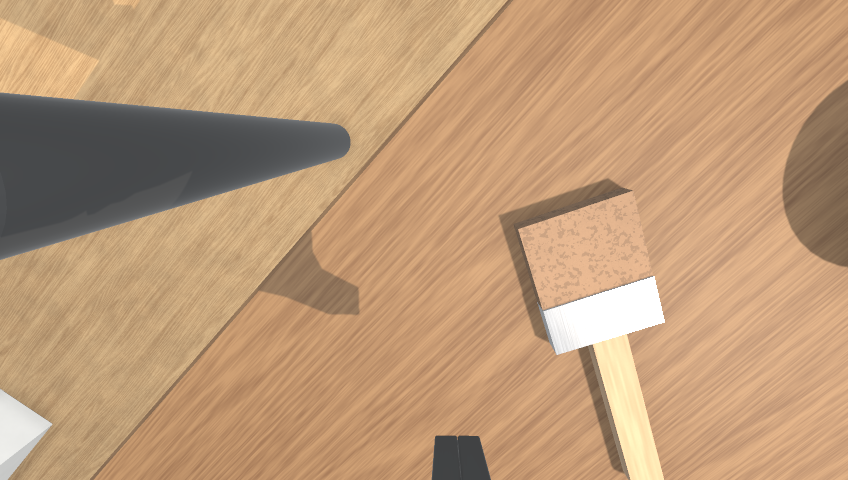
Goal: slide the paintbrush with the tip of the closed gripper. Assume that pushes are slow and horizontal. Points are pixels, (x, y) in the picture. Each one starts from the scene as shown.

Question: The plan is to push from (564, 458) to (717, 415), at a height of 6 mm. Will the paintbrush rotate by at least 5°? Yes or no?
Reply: Yes

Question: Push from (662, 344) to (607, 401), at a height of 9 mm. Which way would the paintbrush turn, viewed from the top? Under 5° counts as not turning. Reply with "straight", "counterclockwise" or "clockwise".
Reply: clockwise

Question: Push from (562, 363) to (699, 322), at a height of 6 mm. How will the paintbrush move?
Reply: It slides, and turns counterclockwise by about 40° (seen from above).

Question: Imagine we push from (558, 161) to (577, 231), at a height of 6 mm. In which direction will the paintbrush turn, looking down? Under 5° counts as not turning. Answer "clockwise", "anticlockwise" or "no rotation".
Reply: no rotation

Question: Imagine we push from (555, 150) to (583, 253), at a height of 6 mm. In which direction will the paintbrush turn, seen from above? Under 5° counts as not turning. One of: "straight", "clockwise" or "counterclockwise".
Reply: straight

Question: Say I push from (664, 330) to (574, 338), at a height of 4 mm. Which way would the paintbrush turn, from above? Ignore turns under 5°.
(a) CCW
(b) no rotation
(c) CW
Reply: c
